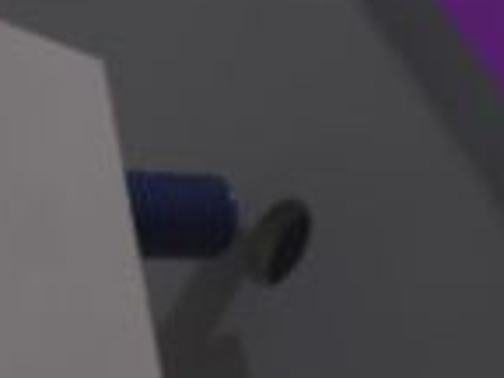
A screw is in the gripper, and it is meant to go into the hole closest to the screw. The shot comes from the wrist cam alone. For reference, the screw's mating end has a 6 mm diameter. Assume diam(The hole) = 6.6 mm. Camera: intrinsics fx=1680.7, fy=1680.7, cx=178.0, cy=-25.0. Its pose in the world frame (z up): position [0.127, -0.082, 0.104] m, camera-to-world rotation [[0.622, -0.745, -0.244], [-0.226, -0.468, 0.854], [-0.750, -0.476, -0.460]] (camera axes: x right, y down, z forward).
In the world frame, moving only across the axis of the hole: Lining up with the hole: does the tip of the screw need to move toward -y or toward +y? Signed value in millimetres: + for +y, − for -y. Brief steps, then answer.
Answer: Move toward the bottom of the picture ≈ -0.6 mm, along [-0.92, -0.39, 0.00]
Move further from the camera ≈ -3.7 mm, along [-0.39, 0.92, 0.00]
y: -0.6 × -0.39 + -3.7 × 0.92 = -3.2 mm
So: -3.2
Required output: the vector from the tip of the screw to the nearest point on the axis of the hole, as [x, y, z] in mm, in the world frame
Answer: [2.0, -3.1, 0.0]
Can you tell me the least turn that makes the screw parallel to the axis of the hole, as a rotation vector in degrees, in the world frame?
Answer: [-17, 15, 0]
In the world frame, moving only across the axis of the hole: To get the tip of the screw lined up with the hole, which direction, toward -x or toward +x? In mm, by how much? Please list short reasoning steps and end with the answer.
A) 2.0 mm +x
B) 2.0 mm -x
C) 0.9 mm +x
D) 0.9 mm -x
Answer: Move toward the bottom of the picture ≈ -0.6 mm, along [-0.92, -0.39, 0.00]
Move further from the camera ≈ -3.7 mm, along [-0.39, 0.92, 0.00]
x: -0.6 × -0.92 + -3.7 × -0.39 = 2.0 mm
So: A
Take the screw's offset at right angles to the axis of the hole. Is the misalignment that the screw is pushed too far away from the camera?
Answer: Yes
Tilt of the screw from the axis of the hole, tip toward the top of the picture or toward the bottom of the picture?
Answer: Up
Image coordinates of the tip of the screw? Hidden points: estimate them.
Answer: [213, 217]
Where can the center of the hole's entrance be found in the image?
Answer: [277, 242]
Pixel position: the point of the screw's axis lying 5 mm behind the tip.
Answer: [156, 215]
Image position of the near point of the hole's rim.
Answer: [302, 256]
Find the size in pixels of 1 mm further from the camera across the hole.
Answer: 8.4
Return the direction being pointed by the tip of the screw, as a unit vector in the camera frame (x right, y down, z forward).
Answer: [0.78, 0.11, 0.61]
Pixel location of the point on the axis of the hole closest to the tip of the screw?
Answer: [243, 223]
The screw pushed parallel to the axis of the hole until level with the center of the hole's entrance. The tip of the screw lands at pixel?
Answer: [246, 235]
